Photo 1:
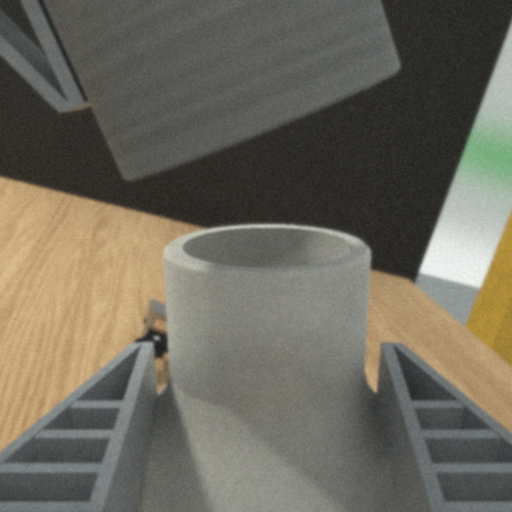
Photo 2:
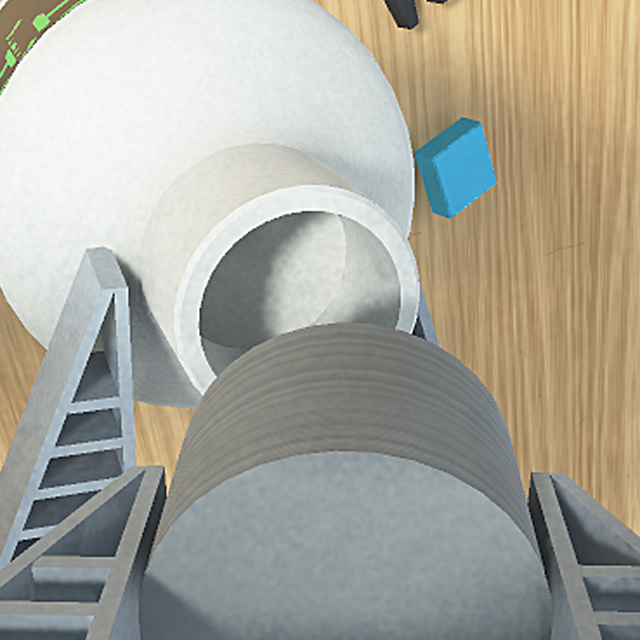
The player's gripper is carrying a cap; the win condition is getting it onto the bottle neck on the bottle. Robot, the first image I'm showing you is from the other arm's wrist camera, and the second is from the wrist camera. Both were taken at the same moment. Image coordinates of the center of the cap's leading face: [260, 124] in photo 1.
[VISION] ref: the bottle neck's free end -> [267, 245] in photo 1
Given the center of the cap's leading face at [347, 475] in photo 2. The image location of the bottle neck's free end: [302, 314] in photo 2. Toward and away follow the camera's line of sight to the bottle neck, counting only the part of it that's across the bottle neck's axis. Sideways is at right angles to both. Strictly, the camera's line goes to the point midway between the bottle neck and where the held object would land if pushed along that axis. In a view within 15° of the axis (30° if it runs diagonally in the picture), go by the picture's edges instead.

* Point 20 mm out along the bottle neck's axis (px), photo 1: [267, 83]
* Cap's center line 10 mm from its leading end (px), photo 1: [225, 32]
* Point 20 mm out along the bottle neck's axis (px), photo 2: [375, 398]
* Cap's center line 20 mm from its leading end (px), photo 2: [345, 599]
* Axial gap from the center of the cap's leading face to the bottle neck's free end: 15.9 mm
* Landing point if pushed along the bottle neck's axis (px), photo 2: [295, 402]
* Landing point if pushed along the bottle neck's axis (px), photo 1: [260, 265]
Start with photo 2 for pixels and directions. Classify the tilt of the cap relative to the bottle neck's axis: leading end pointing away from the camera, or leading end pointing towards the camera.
Away
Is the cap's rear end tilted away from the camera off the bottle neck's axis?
No
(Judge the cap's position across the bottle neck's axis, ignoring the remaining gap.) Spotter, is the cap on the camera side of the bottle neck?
No
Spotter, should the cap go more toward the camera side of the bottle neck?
Yes
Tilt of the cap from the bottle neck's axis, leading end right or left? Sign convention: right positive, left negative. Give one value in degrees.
+17
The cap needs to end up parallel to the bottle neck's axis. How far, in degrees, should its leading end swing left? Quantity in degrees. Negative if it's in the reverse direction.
+17
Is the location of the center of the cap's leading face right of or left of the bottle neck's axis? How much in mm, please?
Left, 6.4 mm
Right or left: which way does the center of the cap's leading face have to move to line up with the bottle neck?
Right
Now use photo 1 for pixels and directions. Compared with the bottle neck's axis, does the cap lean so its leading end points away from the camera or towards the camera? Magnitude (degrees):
Towards, 1°
